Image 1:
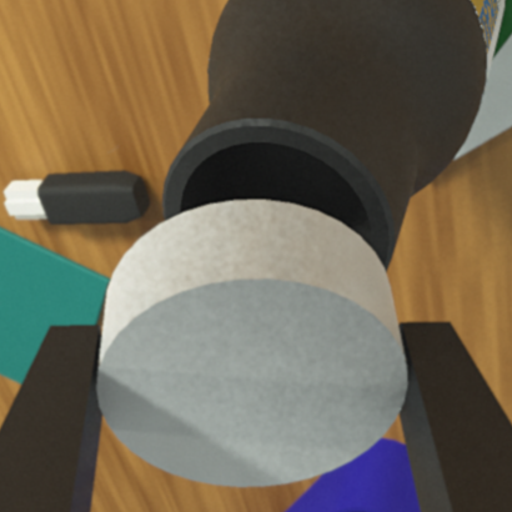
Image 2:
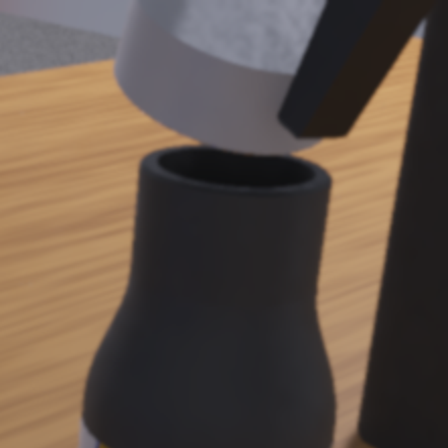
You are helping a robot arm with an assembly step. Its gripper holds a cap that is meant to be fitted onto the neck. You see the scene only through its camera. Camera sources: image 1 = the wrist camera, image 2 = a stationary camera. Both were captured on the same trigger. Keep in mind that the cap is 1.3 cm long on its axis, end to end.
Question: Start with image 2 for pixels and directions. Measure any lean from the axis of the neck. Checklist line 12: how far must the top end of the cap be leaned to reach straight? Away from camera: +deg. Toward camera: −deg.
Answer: 15°

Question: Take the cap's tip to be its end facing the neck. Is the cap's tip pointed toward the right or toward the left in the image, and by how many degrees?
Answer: Toward the left, 11°

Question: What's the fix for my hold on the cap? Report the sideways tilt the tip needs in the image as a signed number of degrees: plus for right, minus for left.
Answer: 11°

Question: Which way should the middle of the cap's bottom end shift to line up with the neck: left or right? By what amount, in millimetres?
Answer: 3 mm right

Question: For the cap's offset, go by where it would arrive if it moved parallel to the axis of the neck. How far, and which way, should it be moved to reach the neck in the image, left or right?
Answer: 3 mm right

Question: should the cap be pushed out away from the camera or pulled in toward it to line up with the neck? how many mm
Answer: pushed out away from the camera, 3 mm

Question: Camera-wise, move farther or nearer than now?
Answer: Farther

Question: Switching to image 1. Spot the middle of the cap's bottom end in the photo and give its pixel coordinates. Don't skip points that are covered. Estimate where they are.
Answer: (248, 314)

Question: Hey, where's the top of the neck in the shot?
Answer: (273, 230)

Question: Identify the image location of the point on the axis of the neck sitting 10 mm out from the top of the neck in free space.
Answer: (250, 280)

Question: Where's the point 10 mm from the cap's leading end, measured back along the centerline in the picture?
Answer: (251, 376)

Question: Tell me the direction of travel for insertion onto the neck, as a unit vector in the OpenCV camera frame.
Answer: [0.30, -0.69, 0.66]

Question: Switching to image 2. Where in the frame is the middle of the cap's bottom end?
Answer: (222, 94)

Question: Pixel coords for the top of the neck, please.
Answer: (235, 166)

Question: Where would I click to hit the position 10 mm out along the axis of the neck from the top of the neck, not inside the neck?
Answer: (243, 100)

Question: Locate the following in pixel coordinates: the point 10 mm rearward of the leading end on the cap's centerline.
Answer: (242, 31)

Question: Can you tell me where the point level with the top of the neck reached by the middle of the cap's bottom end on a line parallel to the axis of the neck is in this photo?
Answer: (214, 169)

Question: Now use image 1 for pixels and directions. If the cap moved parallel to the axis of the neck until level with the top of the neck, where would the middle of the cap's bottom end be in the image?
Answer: (273, 257)
